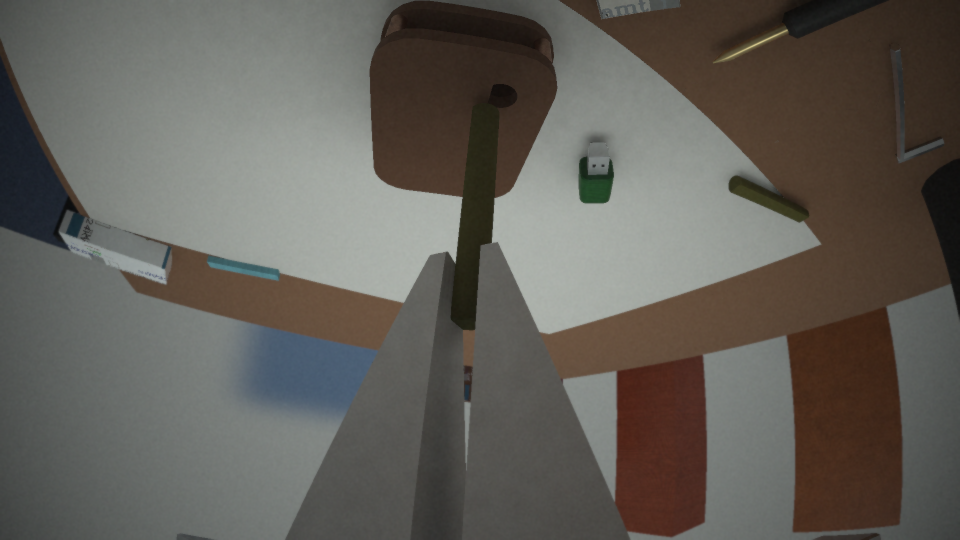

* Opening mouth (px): (500, 96)
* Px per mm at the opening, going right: 3.5
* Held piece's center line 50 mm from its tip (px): (471, 268)
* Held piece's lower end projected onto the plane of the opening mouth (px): (484, 107)
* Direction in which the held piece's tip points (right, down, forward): [0.07, -0.91, 0.40]
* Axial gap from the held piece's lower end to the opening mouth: 0.2 cm
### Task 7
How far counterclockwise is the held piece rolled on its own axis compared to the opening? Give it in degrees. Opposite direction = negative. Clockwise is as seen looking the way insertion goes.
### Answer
28
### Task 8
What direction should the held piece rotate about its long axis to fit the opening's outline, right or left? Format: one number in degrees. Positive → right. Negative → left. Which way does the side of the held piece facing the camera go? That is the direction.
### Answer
28
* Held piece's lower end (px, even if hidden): (484, 112)
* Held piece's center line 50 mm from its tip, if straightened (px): (474, 271)
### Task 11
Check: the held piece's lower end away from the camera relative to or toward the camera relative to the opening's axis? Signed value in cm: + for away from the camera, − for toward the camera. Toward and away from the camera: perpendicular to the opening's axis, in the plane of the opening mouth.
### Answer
0.5
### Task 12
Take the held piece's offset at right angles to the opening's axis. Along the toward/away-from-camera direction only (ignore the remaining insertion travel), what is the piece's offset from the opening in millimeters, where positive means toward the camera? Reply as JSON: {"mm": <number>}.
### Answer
{"mm": -5}
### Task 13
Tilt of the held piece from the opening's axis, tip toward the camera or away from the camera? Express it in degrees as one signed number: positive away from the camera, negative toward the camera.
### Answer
1
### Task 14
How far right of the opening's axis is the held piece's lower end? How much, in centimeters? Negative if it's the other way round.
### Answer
-0.4
